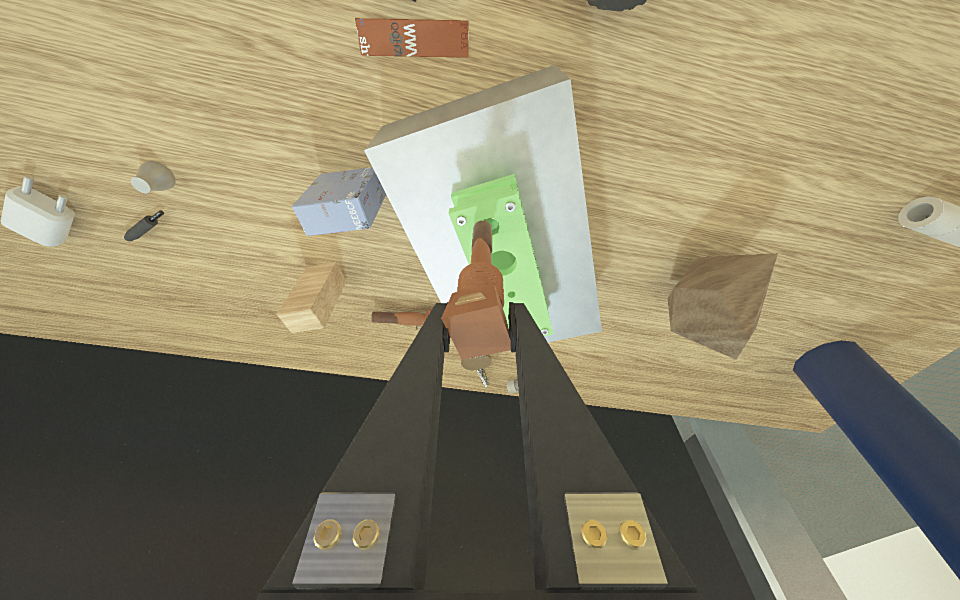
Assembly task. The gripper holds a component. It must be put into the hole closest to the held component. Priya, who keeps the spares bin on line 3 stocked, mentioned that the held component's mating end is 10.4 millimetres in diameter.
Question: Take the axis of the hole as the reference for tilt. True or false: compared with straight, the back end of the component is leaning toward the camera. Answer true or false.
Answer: true
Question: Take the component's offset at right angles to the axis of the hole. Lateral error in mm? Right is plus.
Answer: -3.9 mm
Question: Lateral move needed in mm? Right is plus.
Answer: 3.9 mm
